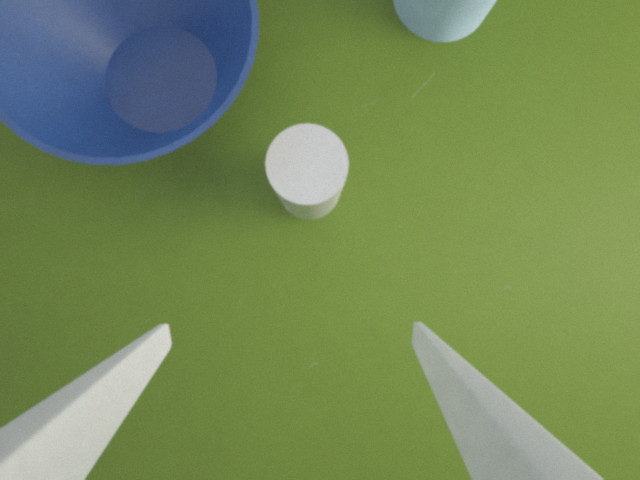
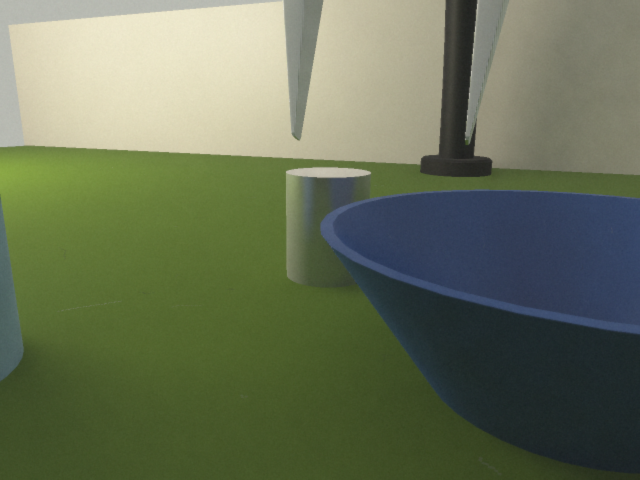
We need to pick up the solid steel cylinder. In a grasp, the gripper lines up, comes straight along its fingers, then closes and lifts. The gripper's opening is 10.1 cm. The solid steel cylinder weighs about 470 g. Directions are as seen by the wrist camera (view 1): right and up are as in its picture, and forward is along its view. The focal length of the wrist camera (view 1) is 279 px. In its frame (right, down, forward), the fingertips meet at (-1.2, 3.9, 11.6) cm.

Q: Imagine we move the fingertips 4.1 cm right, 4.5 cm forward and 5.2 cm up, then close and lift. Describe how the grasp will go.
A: A finger catches its edge, and pushes it aside.
